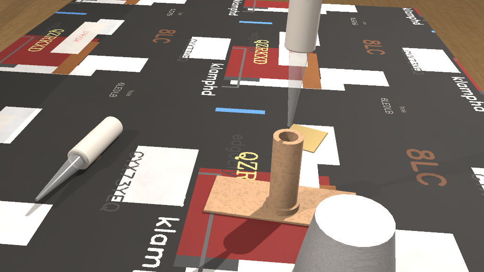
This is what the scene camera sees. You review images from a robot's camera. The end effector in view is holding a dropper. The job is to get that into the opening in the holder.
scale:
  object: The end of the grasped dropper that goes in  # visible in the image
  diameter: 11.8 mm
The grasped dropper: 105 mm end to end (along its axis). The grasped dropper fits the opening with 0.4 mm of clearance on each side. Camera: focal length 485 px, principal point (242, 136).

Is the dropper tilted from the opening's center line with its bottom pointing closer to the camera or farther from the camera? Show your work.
Bottom at (289, 126)
50 mm back along its center line: (299, 48)
If it were straight, that would be at (296, 49)
The difference has a component of 2.0 px farther from the camera
At about 0.62 px/mm, that's 2.0 / 0.62 = 3.2 mm
Its rear end leans asin(3.2 / 50) = 4° that way, so its bottom points closer to the camera
So: Closer
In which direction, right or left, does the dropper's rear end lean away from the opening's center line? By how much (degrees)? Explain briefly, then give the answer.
Bottom at (289, 126)
50 mm back along its center line: (299, 48)
If it were straight, that would be at (296, 49)
The difference has a component of 3.2 px right
At about 1.76 px/mm, that's 3.2 / 1.76 = 1.8 mm
Its rear end leans asin(1.8 / 50) = 2° that way, so its bottom points left
So: 2 degrees right
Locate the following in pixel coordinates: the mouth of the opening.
(288, 136)
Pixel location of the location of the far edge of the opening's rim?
(288, 131)
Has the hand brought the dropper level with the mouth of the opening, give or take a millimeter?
No
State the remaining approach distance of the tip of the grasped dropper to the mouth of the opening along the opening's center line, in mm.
7.6 mm
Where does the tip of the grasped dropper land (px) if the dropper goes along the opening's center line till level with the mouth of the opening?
(288, 136)
